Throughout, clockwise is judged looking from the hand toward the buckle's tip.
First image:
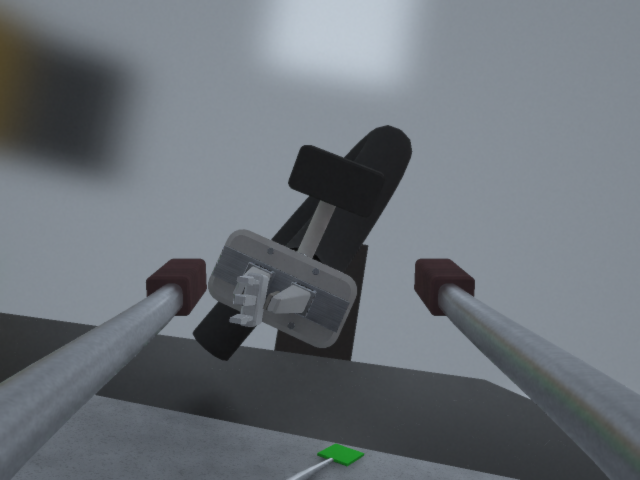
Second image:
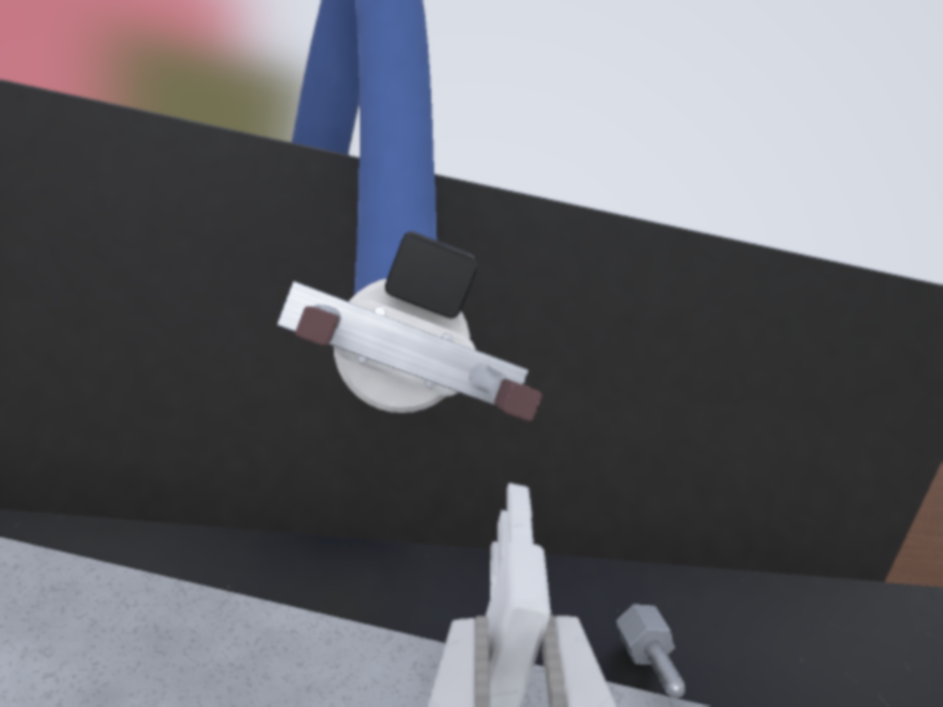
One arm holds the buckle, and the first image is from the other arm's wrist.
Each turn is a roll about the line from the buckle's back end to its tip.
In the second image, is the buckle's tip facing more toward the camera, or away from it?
away

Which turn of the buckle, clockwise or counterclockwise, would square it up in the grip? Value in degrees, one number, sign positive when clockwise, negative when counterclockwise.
-15
